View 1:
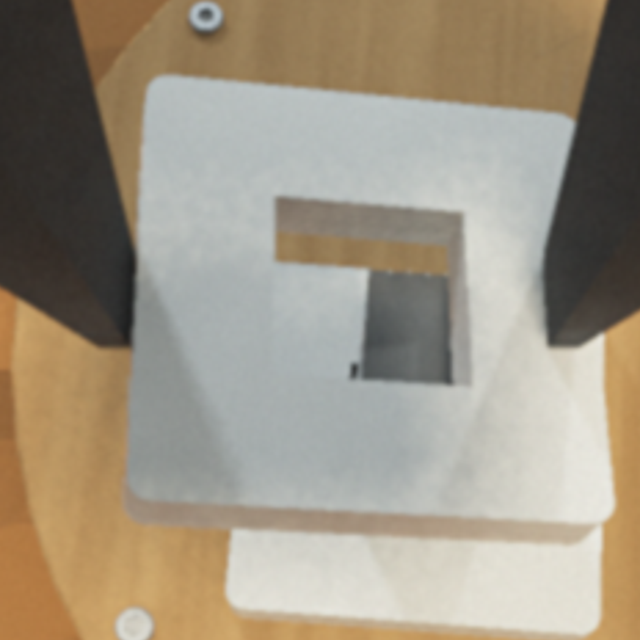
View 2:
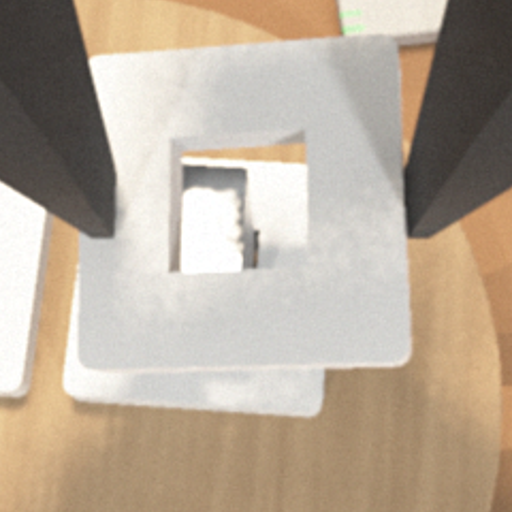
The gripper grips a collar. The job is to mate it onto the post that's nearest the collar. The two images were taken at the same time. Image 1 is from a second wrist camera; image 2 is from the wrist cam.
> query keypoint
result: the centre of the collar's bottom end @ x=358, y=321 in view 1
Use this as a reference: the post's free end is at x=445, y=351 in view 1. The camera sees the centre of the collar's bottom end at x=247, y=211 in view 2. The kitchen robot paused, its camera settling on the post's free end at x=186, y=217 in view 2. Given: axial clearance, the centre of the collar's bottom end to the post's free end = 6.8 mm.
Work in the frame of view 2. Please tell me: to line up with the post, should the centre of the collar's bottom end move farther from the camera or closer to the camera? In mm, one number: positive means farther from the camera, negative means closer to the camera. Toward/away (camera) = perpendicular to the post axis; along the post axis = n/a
+3.3

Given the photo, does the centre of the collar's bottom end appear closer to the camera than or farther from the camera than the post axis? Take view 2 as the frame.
closer

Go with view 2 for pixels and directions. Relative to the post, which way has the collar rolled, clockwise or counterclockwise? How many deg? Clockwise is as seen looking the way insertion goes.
4° counterclockwise

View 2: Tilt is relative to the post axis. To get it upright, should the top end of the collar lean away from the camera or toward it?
away

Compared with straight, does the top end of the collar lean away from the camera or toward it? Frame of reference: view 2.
toward

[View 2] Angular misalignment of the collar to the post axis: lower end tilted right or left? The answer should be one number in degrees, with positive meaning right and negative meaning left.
+10

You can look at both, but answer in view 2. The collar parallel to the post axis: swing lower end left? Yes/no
yes
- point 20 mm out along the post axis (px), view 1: x=461, y=291
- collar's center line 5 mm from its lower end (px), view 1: x=366, y=302
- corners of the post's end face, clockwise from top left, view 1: x=368, y=269, x=530, y=281, x=525, y=437, x=357, y=424
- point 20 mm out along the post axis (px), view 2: x=175, y=177
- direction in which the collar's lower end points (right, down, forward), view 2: [0.18, 0.20, 0.96]
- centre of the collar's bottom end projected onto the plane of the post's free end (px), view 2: x=248, y=224
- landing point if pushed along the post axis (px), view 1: x=356, y=341
